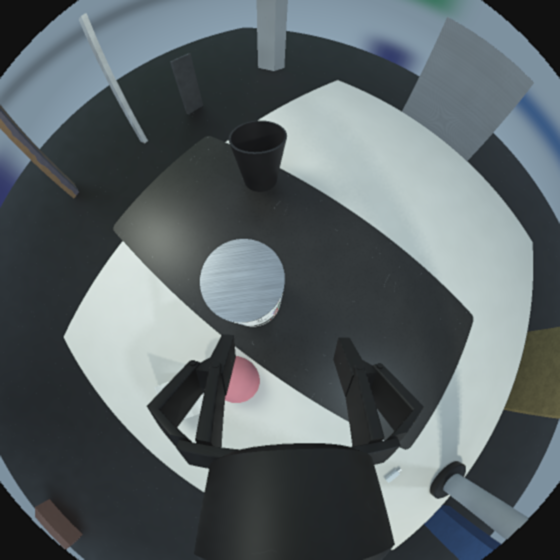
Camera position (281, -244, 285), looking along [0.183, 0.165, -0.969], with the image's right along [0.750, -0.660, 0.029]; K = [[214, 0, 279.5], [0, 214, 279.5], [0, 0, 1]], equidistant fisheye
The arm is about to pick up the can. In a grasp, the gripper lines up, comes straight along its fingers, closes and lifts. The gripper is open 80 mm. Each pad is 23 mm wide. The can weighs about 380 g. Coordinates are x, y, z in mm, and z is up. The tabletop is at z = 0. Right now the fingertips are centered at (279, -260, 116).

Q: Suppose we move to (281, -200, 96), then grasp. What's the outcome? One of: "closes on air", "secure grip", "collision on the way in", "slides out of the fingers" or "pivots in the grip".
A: secure grip

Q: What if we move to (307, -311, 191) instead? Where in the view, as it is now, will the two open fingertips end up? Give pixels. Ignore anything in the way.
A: (328, 400) and (455, 378)

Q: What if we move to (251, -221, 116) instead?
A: (180, 330) and (276, 337)
